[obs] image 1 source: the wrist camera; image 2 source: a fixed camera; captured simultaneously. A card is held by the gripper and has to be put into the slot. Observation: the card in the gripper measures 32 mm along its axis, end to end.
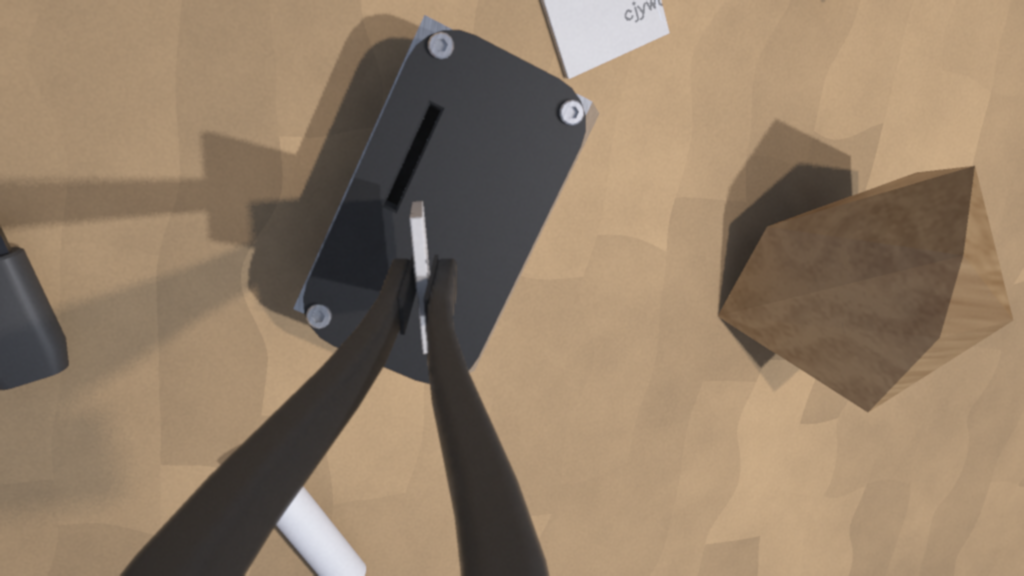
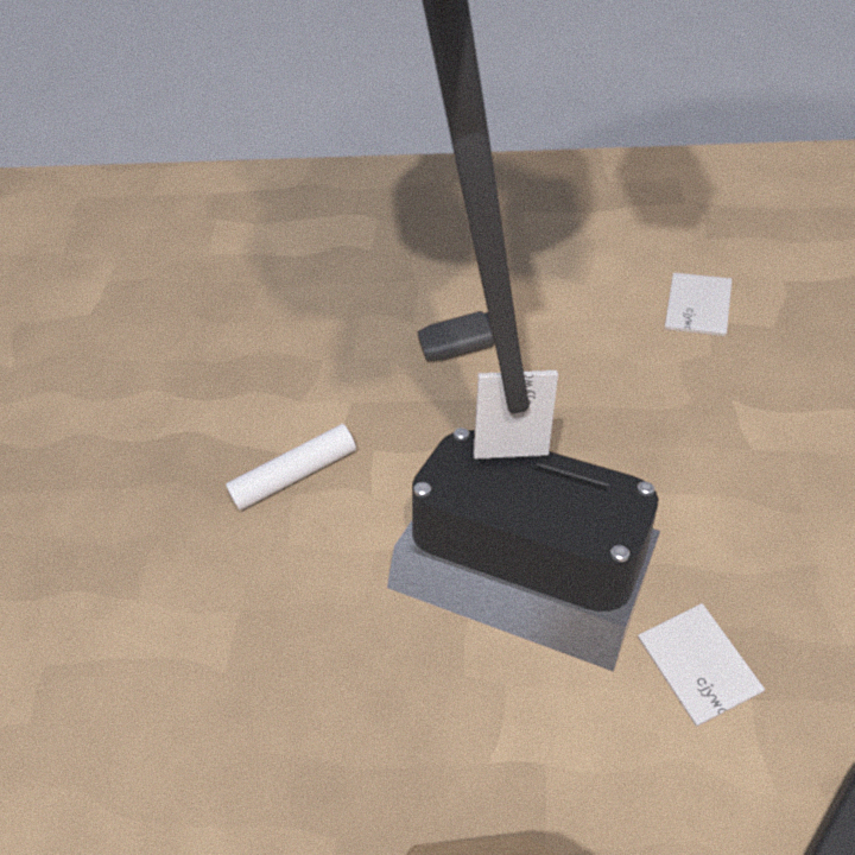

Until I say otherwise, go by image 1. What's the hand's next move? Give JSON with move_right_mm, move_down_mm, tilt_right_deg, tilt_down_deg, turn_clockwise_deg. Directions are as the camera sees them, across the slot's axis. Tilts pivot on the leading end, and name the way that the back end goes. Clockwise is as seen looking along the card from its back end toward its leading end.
{"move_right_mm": -1.9, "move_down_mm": -20.8, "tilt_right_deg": 0, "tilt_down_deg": 0, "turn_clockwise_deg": 30}
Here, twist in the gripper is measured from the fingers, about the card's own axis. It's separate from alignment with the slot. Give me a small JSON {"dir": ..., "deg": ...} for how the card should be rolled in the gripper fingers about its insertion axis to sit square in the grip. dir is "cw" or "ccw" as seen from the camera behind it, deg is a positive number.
{"dir": "cw", "deg": 4}
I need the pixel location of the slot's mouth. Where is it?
(412, 157)
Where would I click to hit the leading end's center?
(423, 257)
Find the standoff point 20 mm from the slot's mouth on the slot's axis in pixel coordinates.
(410, 160)
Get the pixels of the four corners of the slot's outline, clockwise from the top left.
(429, 103), (441, 109), (395, 210), (383, 205)
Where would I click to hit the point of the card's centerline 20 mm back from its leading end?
(422, 274)
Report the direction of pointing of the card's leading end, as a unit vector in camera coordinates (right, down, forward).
[-0.11, -0.20, 0.97]
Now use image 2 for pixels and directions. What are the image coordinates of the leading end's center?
(510, 454)
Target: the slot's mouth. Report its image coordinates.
(570, 476)
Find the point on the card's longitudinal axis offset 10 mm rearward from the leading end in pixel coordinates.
(513, 430)
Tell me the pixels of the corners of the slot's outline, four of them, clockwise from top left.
(536, 463), (607, 484), (605, 490), (533, 468)
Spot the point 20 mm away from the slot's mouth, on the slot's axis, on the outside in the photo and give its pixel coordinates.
(577, 429)
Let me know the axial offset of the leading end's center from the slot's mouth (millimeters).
11.2
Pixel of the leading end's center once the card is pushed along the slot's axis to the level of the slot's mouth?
(508, 480)
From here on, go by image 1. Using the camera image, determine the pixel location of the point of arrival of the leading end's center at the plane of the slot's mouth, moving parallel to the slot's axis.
(423, 249)
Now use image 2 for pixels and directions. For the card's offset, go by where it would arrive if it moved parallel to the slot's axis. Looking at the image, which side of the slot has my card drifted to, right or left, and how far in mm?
Left, 20.1 mm
